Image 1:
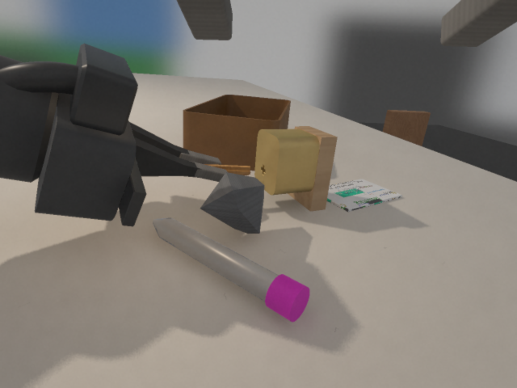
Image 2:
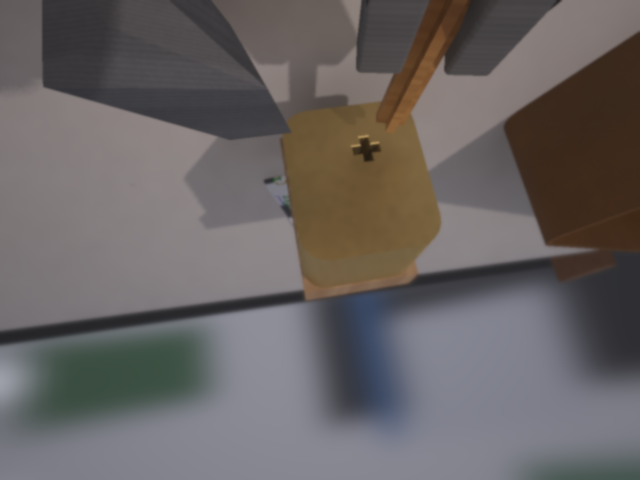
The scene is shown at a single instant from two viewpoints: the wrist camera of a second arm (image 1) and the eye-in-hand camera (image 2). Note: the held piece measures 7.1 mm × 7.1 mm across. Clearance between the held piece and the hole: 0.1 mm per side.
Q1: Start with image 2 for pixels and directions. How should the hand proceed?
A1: Tilt the held piece's rear end 6° left, pivoting on its leading end. Turn it 12° counterclockwise, as seen from its rear end. Move the held piece 4 mm left and 4 mm to the near side. Then guide it straight in.
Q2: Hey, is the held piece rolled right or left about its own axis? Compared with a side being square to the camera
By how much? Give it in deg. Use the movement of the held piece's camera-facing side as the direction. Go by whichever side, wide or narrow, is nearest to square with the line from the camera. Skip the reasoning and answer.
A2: right, 23°
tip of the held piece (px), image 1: (249, 170)
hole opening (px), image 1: (263, 170)
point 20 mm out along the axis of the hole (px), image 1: (238, 171)
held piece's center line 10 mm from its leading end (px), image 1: (236, 170)
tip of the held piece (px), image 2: (389, 119)
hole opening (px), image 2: (366, 148)
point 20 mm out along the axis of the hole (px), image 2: (377, 99)
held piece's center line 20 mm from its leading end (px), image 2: (417, 64)
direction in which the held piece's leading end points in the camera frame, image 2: [-0.13, 0.25, 0.96]
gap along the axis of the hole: 9 mm
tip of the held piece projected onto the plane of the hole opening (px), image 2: (383, 140)
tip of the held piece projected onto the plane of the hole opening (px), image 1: (260, 170)
